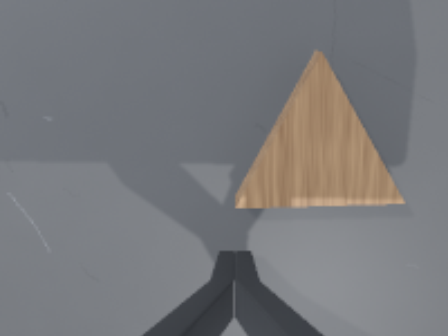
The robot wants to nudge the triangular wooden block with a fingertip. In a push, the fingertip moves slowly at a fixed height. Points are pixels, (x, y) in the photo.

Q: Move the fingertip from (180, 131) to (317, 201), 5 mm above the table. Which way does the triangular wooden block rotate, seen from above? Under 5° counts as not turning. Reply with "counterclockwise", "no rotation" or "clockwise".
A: counterclockwise
